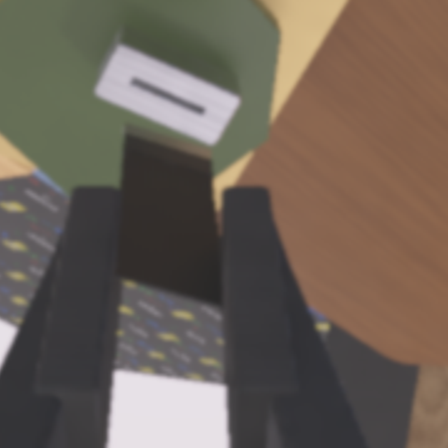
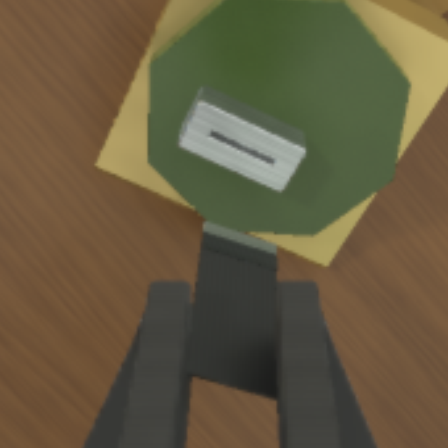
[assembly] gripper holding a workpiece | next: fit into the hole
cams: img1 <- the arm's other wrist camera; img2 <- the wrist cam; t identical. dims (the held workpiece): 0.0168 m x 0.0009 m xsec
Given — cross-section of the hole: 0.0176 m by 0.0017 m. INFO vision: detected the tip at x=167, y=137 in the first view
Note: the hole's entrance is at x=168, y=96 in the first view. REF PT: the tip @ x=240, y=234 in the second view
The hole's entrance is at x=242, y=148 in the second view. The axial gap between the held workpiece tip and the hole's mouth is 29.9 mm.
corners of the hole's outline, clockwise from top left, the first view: x=133, y=77, x=206, y=109, x=202, y=115, x=130, y=83
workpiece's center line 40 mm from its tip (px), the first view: x=170, y=264
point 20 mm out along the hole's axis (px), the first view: x=168, y=141
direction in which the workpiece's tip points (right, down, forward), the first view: [-0.03, -0.42, 0.91]
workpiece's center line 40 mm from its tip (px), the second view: x=233, y=358
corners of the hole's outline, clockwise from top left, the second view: x=211, y=131, x=275, y=160, x=272, y=165, x=208, y=136
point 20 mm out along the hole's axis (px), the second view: x=240, y=186
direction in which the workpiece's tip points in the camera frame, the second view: [0.03, -0.51, 0.86]
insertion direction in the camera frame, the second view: [0.01, -0.49, 0.87]
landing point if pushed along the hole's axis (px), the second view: x=242, y=172
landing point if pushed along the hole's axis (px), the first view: x=168, y=69
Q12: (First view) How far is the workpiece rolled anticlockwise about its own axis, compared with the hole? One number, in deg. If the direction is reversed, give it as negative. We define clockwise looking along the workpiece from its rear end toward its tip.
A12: +6.5
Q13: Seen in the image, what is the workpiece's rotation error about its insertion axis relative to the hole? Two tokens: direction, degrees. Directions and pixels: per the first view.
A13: anticlockwise 6.5
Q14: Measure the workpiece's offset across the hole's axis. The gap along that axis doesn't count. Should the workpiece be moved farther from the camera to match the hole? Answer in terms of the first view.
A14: Yes
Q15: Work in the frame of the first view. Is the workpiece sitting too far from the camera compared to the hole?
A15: No
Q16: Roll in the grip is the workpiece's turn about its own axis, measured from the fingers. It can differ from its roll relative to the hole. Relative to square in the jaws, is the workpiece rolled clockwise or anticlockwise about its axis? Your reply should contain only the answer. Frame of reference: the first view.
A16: clockwise
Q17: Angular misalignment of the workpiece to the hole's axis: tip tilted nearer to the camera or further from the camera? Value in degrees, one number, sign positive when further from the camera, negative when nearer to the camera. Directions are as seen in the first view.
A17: +1.4
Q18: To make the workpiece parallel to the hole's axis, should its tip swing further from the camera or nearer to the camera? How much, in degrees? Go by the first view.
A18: nearer, 1.4 degrees
